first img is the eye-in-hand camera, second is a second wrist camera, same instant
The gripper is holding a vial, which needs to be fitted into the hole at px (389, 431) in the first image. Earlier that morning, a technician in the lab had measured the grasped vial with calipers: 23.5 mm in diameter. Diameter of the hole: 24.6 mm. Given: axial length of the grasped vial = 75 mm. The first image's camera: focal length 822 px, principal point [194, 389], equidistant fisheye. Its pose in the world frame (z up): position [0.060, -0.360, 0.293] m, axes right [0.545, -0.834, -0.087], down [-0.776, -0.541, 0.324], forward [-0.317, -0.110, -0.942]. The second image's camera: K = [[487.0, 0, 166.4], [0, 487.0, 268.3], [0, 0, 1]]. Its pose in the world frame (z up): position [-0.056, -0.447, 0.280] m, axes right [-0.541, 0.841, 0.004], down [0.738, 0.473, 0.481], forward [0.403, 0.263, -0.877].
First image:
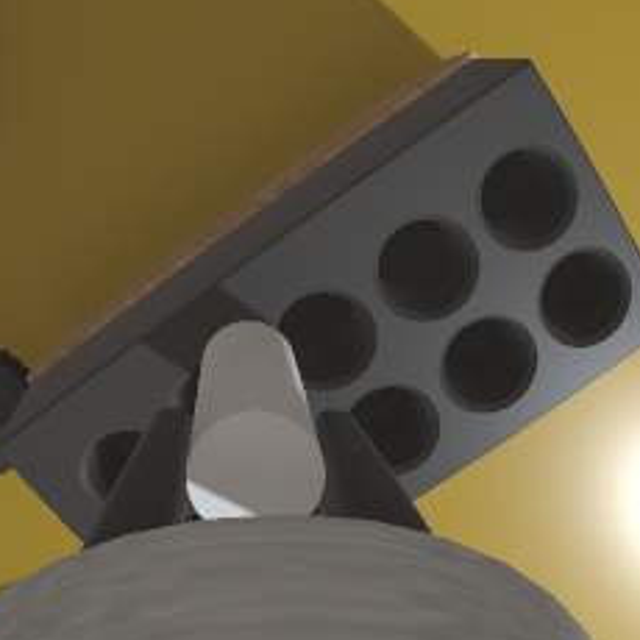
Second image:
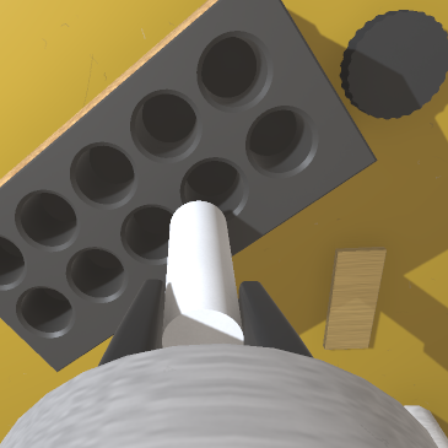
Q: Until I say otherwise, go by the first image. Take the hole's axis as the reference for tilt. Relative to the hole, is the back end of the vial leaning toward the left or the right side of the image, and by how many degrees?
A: Toward the right side, 2 degrees
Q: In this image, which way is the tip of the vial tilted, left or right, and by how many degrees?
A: Left, 2 degrees
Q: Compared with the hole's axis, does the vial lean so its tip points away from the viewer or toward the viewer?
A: away
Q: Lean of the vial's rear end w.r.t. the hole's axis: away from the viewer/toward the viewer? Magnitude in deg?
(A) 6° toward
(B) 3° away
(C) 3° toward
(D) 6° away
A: A
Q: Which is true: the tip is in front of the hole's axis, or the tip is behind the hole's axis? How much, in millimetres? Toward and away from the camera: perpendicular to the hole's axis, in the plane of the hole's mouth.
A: in front, 30 mm
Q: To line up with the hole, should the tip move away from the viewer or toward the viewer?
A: away
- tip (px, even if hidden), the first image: [248, 365]
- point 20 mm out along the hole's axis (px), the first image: [403, 466]
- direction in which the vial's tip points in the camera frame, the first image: [0.05, -0.28, 0.96]
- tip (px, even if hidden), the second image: [198, 225]
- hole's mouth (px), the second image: [104, 176]
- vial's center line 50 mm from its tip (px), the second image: [200, 293]
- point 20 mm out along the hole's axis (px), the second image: [95, 190]
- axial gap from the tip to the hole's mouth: 3 mm
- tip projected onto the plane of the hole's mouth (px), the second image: [198, 223]
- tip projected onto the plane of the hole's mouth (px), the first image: [248, 360]
